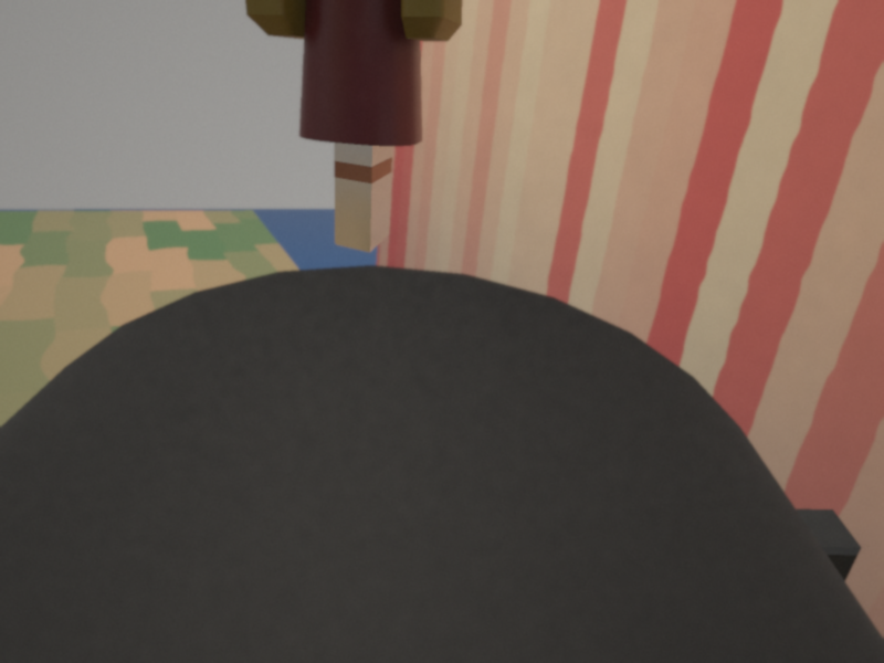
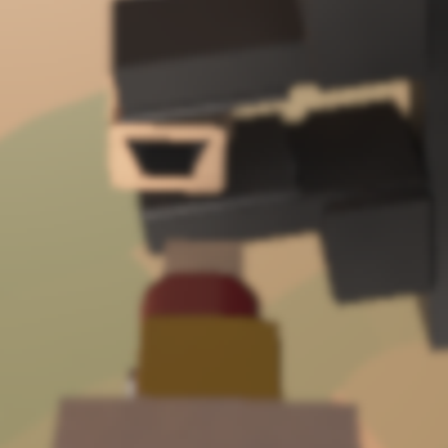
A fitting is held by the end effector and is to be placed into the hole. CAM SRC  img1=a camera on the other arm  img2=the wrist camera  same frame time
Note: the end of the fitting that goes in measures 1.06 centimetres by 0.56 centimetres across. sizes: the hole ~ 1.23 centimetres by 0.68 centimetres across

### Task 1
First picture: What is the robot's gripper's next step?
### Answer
Swing the fitting's tail end 2° left, pivoting on its tip. Move the fitting 8.1 mm right and 4.2 mm away from the camera. Then guide it straight in.
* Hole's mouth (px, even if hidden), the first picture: [416, 319]
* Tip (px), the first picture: [361, 241]
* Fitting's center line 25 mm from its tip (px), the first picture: [363, 46]
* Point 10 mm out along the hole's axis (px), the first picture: [417, 257]
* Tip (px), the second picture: [205, 257]
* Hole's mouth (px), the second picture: [166, 158]
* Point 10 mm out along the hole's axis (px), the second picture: [161, 198]
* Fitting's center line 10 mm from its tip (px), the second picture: [202, 301]
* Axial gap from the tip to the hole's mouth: 13.6 mm
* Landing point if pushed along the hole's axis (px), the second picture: [208, 200]
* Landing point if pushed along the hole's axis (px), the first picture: [363, 329]
